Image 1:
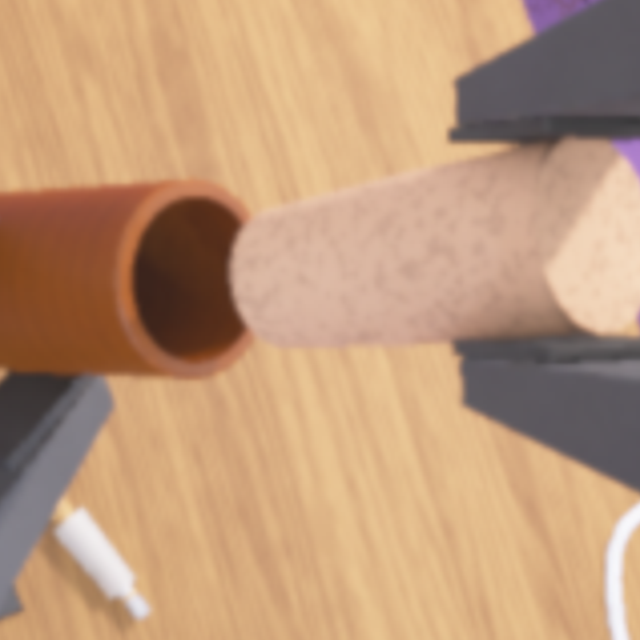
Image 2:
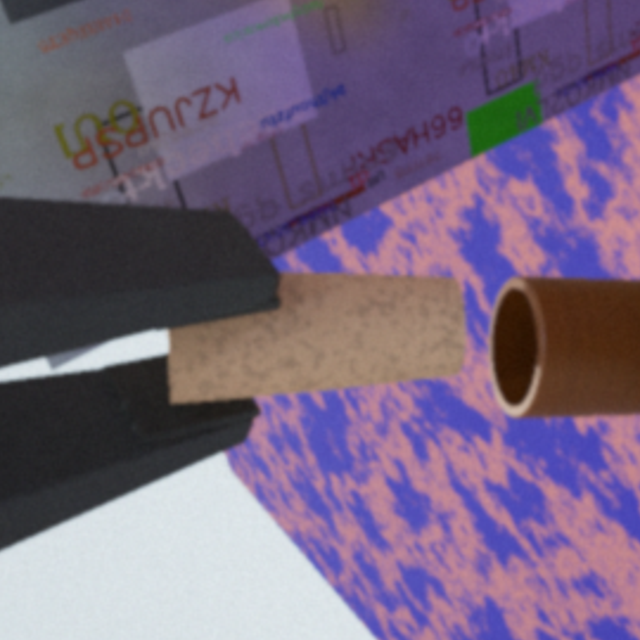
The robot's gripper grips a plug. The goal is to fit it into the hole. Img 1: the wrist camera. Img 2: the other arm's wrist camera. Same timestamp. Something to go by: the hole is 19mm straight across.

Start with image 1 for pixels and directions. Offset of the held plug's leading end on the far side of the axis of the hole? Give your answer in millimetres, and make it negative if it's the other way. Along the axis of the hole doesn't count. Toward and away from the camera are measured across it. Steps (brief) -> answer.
Image 1: tip at [282, 278], hole at [197, 279]
Image 2: tip at [453, 326], hole at [513, 347]
Let g be the gap along the axis, d the offset away from image 1's camera, and s the offset downward in image 1
s ≈ 0.0 mm
In image 1 it looks 9.5 mm out along the axis: 0.65 g + 0.76 d = 9.5
In image 2 it looks 9.5 mm out along the axis: 0.92 g + 0.29 d - 0.25 s = 9.5
Solving: g = 8.7 mm, d = 5.0 mm
So: 5.0
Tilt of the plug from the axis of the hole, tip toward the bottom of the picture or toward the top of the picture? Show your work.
Tip at [282, 278]
30 mm back along its center line: [493, 247]
If it were straight, that would be at [487, 276]
The difference has a component of 29.0 px toward the top of the picture
At about 9.95 px/mm, that's 29.0 / 9.95 = 2.9 mm
Its tail end leans asin(2.9 / 30) = 6° that way, so its tip points toward the bottom of the picture
So: down
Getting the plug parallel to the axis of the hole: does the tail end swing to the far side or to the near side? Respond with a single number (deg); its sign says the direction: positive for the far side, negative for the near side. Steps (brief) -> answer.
If it were straight, the plug would be seen about 43° from end-on
It's seen about 45° from end-on
Its tail end leans 45 - 43 = 2° to the far side, so its tip points to the near side
So: -2
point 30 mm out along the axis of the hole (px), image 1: [389, 277]
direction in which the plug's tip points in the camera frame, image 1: [-0.71, 0.15, 0.69]
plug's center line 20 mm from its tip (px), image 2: [325, 331]
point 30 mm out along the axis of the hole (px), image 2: [325, 346]
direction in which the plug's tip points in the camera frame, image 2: [0.94, -0.03, 0.35]
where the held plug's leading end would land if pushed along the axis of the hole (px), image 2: [504, 326]
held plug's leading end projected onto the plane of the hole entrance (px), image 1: [230, 278]
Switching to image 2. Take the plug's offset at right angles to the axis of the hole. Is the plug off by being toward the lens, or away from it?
Away from the lens, 3.8 mm.
